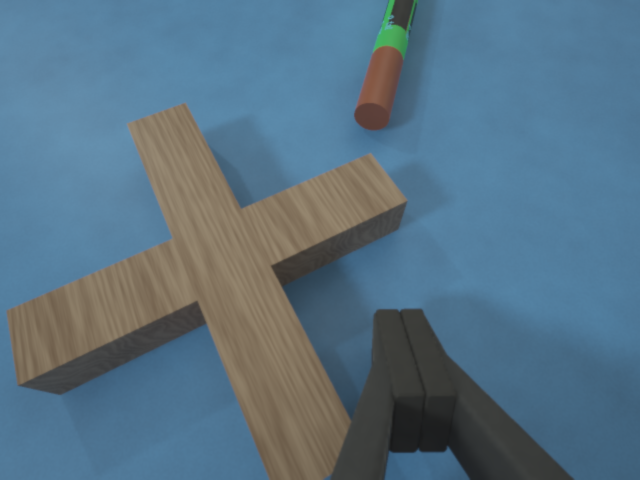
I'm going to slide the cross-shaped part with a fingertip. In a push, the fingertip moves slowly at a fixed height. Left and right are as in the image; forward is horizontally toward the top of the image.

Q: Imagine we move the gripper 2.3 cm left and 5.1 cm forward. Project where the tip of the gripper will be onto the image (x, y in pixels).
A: (324, 202)

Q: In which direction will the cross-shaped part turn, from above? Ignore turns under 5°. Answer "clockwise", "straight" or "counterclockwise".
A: counterclockwise

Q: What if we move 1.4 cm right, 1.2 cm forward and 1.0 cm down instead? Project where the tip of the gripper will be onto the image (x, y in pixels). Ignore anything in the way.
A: (427, 308)
